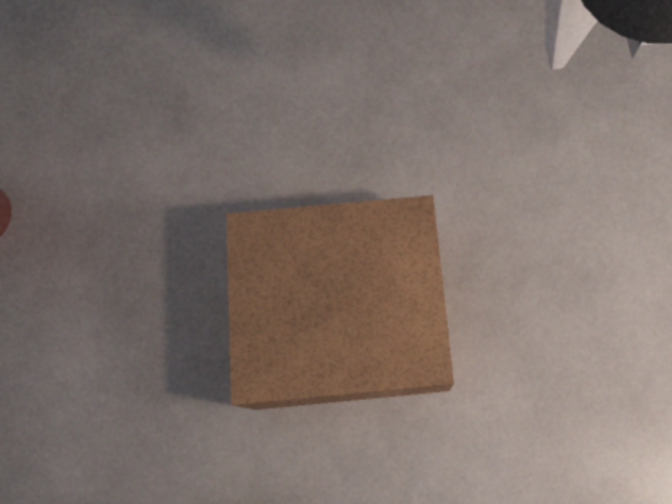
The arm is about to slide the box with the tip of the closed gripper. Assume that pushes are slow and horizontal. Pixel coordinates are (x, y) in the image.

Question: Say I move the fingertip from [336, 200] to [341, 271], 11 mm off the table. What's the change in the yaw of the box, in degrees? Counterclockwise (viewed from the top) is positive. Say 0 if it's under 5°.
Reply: 0

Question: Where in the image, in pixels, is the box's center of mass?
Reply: [341, 305]

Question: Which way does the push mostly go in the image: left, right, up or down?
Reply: down
